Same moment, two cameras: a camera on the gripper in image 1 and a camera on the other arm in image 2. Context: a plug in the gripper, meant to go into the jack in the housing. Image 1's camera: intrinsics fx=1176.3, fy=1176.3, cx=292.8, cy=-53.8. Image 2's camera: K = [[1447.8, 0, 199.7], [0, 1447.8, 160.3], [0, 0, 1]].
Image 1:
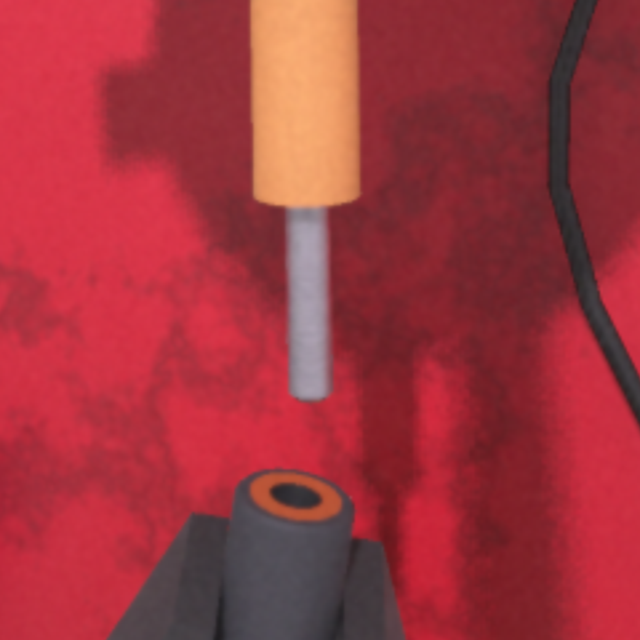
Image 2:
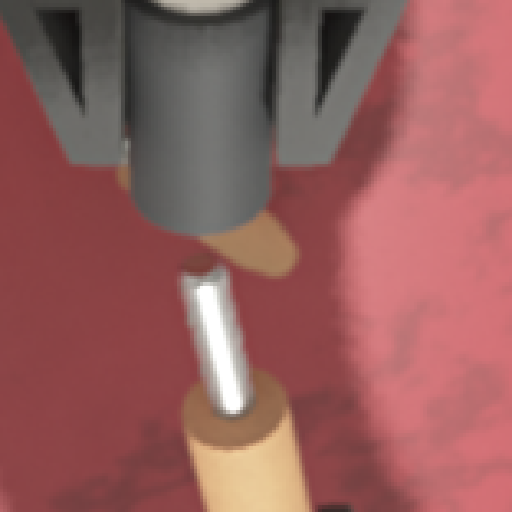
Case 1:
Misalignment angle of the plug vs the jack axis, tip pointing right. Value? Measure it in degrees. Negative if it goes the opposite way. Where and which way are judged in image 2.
-10
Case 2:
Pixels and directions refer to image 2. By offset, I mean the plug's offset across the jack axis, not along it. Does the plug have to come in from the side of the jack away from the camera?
Yes
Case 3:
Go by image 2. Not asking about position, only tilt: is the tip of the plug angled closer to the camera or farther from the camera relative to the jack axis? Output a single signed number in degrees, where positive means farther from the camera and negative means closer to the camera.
-1
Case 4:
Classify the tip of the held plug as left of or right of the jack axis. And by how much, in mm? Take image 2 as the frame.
0.0 mm
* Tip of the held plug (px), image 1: (310, 397)
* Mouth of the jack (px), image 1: (295, 496)
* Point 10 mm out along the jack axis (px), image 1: (313, 384)
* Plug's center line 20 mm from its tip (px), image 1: (306, 171)
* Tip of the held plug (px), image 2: (199, 265)
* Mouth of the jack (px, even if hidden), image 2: (200, 191)
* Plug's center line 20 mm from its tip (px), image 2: (237, 422)
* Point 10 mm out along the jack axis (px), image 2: (200, 284)
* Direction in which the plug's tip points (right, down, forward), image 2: [-0.17, -0.75, -0.64]
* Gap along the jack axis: 8.6 mm
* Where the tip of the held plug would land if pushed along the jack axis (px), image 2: (199, 185)
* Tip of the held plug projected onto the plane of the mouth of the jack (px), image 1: (296, 492)
